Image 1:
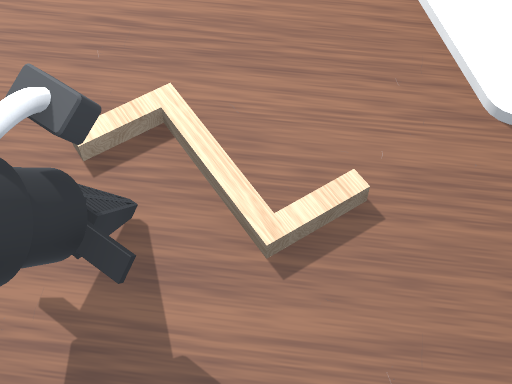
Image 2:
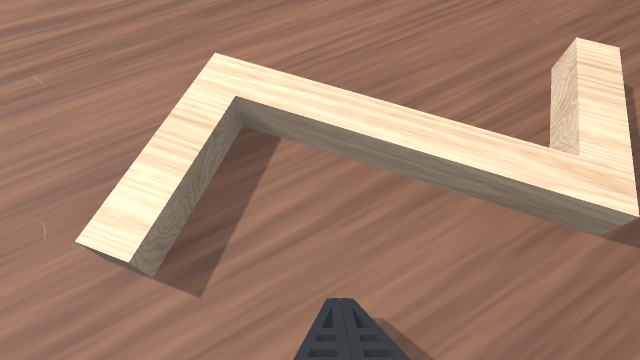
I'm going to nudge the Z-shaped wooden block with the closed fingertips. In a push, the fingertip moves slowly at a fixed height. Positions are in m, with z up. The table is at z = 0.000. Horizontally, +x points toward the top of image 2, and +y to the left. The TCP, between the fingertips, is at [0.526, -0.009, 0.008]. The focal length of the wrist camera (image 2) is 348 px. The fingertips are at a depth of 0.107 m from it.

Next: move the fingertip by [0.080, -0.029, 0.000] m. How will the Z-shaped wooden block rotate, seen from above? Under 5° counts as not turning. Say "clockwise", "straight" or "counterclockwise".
straight
